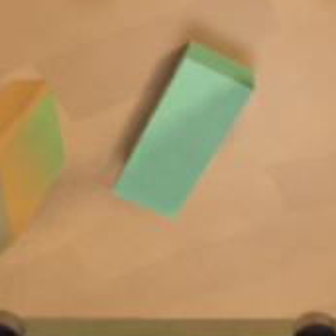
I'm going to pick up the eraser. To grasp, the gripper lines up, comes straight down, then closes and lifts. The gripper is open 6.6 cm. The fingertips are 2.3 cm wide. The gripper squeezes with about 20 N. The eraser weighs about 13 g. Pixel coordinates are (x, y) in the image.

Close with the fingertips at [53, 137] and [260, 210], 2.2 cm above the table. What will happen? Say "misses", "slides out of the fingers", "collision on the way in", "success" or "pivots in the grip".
misses
